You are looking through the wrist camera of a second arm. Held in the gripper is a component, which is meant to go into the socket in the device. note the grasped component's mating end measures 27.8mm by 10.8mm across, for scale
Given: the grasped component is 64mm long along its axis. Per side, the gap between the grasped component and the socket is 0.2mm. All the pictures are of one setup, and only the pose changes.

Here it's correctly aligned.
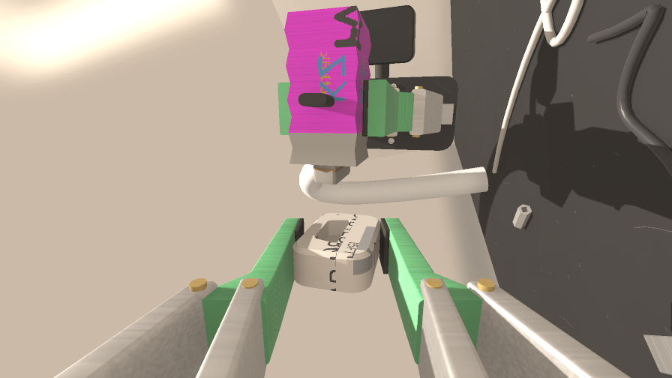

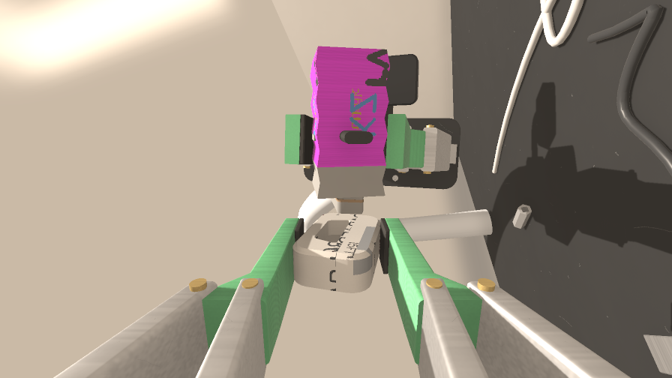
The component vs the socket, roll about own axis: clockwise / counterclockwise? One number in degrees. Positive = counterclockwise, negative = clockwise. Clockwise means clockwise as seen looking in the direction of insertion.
24
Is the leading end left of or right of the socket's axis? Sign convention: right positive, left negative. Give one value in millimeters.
5.8
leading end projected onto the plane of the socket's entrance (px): (344, 229)

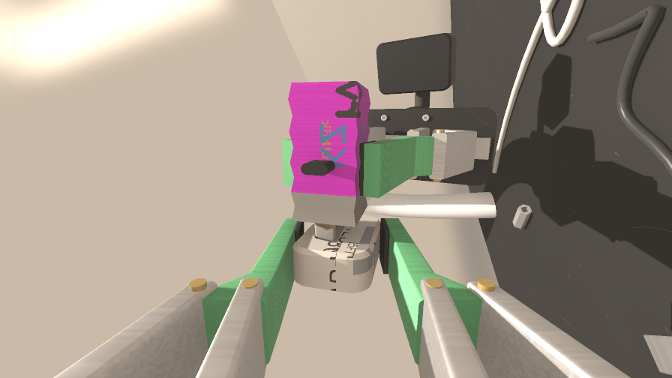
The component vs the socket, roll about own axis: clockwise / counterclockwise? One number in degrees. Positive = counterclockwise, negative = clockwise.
0
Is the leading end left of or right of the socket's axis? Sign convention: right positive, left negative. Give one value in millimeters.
0.0
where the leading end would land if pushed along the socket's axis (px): (332, 229)

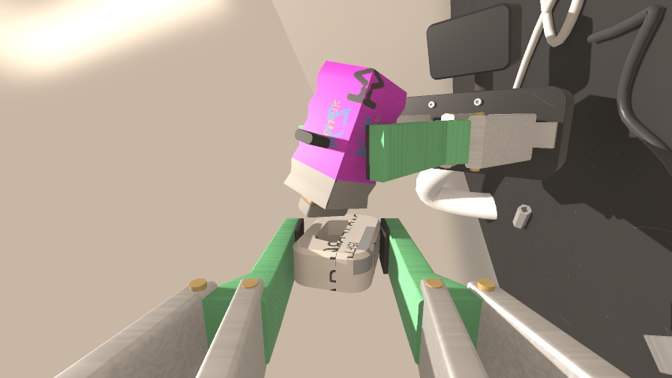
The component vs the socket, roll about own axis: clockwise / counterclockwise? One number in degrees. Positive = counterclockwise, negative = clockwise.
-27
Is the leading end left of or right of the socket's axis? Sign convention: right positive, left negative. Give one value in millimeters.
-5.6
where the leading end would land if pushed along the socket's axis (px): (321, 227)

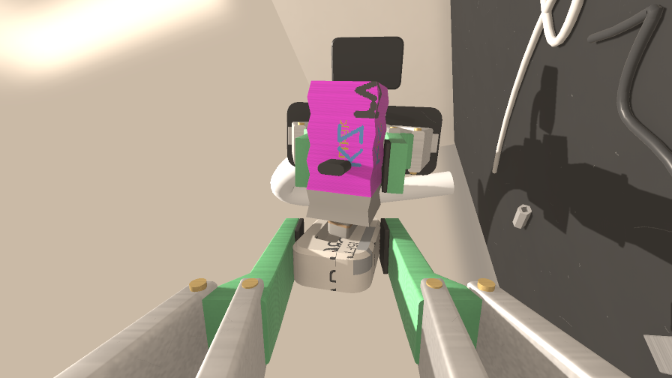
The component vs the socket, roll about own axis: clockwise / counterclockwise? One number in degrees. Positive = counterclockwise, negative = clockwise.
-3
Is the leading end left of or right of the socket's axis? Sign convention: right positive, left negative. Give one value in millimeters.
6.1
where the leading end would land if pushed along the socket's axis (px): (345, 228)
